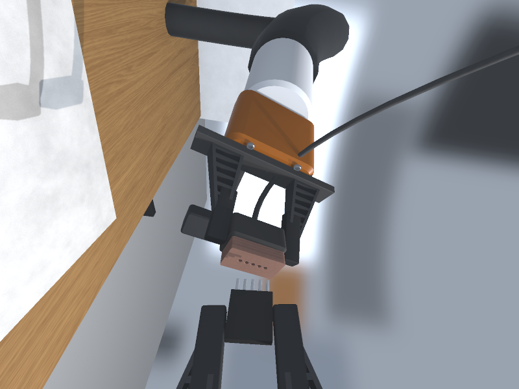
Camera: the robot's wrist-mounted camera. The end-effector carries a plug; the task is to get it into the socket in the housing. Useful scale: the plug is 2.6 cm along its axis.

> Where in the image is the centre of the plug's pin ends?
(252, 279)
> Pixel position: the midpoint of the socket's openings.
(252, 264)
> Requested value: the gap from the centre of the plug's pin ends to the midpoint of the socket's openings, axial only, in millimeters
8
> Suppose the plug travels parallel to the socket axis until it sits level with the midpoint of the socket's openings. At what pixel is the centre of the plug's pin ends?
(253, 264)
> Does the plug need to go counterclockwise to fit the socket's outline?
No
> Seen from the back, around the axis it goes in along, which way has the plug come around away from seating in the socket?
Counterclockwise
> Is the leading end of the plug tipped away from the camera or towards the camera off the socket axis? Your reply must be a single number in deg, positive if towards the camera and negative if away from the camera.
-1
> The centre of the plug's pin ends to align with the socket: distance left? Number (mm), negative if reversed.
0
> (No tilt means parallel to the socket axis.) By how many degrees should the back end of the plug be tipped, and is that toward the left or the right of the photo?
3°, toward the right.
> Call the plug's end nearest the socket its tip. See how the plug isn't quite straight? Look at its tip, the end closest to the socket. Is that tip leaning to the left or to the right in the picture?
Right
